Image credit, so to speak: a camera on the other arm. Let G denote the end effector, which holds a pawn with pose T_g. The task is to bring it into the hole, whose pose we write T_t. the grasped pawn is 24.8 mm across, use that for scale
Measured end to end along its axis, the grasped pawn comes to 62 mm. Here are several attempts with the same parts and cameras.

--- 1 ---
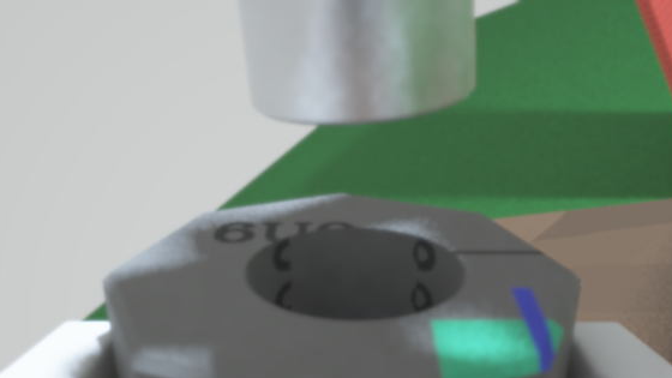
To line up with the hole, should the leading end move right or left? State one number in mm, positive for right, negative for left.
-1

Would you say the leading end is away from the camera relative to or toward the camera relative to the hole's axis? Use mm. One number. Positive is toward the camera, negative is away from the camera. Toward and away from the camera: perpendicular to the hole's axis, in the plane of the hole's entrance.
3

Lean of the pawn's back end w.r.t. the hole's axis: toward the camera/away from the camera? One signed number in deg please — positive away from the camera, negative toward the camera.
-1

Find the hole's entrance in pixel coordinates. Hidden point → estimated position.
[355, 268]

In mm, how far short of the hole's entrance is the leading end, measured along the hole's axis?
23 mm

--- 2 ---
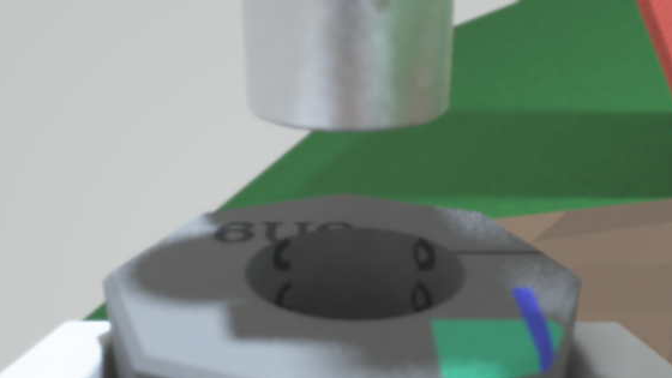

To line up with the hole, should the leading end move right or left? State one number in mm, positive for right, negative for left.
1

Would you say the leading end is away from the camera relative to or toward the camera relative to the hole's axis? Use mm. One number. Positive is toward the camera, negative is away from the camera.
-7

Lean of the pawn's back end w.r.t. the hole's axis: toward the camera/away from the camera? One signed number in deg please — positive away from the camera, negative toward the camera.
0

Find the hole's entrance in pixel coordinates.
[355, 268]

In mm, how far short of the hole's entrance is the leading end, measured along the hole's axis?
19 mm

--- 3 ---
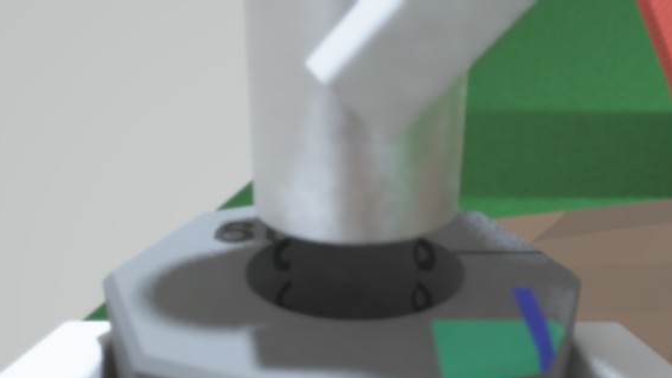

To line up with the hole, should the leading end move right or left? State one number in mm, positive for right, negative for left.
0

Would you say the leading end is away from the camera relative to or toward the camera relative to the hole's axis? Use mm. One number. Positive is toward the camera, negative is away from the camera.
0

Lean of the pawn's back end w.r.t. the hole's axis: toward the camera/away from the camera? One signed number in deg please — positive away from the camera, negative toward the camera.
0

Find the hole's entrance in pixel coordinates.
[355, 268]

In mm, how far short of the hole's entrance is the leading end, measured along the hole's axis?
8 mm

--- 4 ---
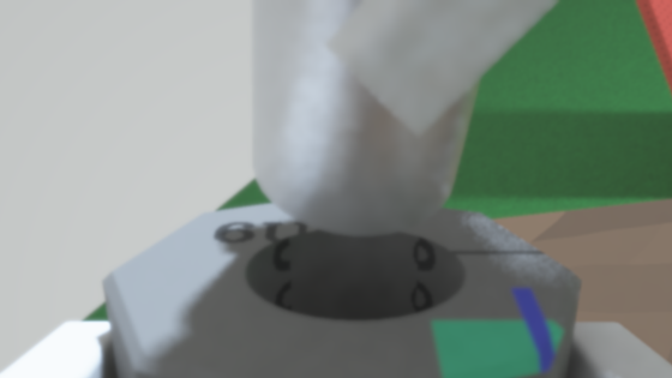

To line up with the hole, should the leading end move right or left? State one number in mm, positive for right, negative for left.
0

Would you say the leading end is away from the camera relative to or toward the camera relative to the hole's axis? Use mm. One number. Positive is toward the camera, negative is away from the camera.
-2

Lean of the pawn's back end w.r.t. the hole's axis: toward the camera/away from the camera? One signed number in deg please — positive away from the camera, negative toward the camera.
-24

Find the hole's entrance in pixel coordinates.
[355, 268]

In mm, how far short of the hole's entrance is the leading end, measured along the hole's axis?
13 mm
